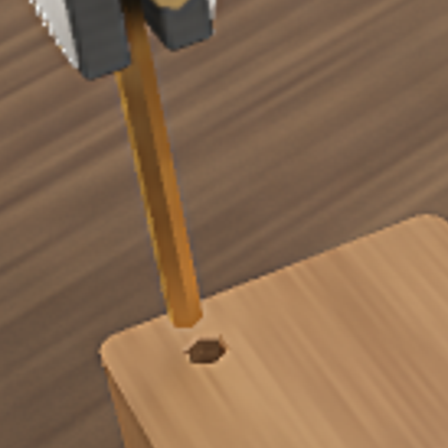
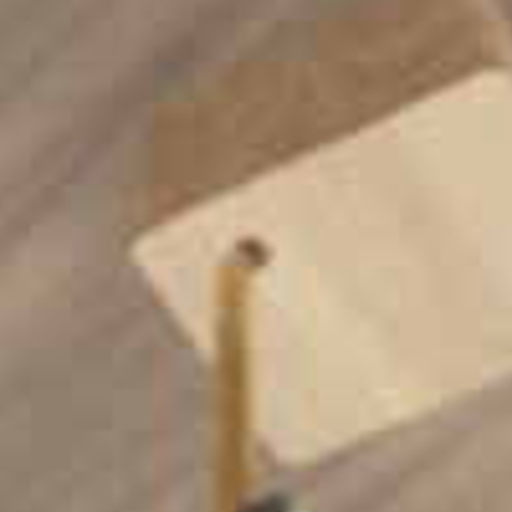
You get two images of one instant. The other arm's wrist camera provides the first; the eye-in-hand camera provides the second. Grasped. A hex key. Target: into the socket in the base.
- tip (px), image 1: [186, 319]
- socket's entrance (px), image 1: [205, 348]
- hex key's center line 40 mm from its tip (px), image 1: [125, 24]
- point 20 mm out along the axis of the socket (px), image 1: [179, 217]
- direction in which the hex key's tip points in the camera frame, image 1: [0.13, 0.70, 0.70]
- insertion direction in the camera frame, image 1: [0.13, 0.70, 0.70]
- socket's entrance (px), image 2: [250, 256]
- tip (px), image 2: [233, 266]
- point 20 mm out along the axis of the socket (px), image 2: [253, 376]
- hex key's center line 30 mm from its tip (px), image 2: [234, 466]
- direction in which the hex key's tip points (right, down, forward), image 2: [0.04, -0.38, 0.92]
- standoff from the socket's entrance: 4 mm
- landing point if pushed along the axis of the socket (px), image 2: [232, 246]
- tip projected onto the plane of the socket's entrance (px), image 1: [190, 341]
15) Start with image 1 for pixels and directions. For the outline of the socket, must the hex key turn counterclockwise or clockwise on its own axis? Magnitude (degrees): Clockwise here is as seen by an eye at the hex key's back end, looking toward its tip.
Unclear from this view: somewhere between 24° clockwise and 9° counterclockwise. I'd look again from closer, or from another side.
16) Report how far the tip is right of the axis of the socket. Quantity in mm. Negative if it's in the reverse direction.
-2
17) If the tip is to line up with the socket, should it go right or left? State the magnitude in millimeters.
right, 2 mm
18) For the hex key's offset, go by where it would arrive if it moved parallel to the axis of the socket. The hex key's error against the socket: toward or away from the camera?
Away
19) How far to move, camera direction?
2 mm toward the camera.
